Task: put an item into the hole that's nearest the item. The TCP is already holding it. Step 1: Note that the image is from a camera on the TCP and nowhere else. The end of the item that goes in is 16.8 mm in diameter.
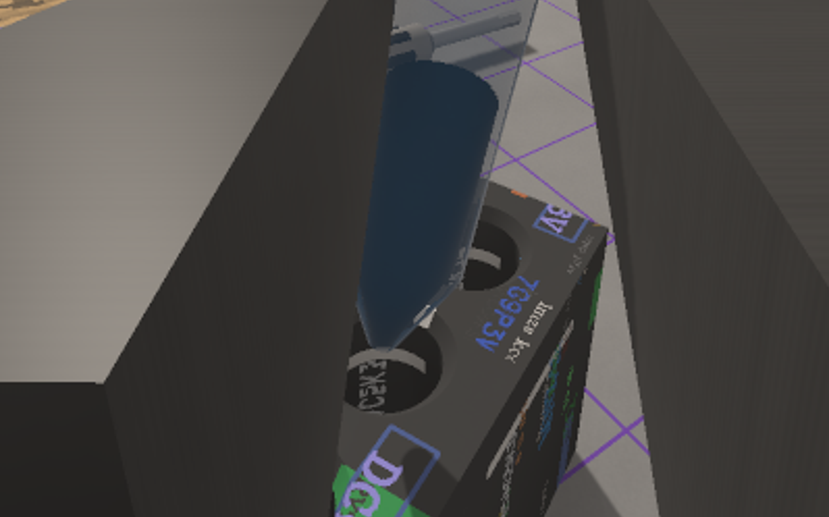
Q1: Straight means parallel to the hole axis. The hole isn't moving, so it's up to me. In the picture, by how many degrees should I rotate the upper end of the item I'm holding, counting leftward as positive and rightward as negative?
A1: 9°
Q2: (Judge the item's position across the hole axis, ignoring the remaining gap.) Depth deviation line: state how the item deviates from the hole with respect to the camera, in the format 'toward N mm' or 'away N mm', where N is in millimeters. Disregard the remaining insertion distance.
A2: toward 5.5 mm
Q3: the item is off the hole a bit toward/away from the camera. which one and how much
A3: toward, 5.5 mm
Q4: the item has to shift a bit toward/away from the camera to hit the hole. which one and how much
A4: away, 5.5 mm
